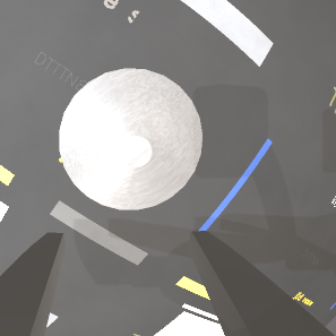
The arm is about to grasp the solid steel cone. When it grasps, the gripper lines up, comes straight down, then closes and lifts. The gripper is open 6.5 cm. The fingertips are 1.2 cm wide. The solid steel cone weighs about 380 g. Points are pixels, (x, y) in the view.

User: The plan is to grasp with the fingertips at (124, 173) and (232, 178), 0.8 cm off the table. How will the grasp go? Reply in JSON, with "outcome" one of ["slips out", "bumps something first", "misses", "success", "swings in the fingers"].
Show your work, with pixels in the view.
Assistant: Way in: a finger hits the solid steel cone at (126, 171).
Answer: {"outcome": "bumps something first"}
